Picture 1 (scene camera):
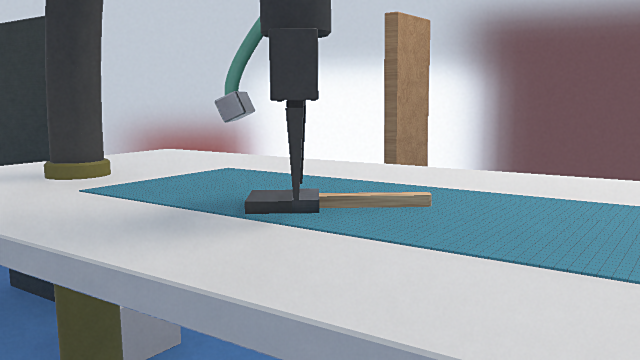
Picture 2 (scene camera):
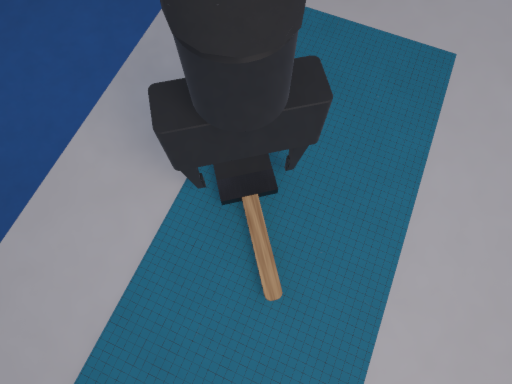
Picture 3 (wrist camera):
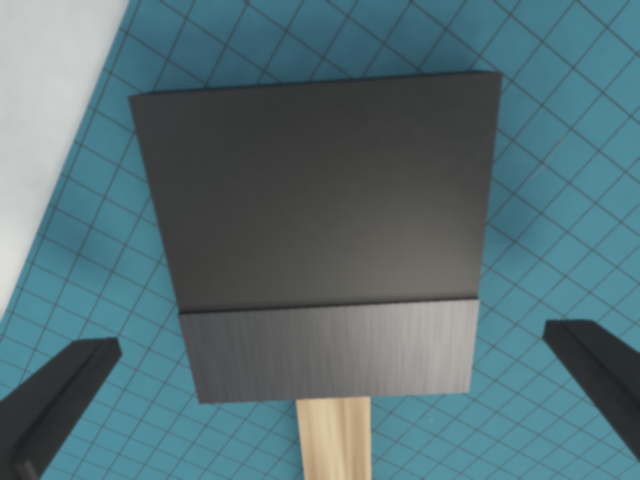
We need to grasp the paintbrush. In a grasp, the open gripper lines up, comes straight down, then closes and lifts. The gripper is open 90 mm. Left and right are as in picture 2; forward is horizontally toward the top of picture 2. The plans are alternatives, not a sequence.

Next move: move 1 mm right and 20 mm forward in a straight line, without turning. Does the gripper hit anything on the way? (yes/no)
no

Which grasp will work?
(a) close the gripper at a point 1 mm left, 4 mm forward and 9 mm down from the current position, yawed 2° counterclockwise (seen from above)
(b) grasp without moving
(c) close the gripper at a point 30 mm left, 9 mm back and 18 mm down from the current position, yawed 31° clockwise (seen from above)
(a)

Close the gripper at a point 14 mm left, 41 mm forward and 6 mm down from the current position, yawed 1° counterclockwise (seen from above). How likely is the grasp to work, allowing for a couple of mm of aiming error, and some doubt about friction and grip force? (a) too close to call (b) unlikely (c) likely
a
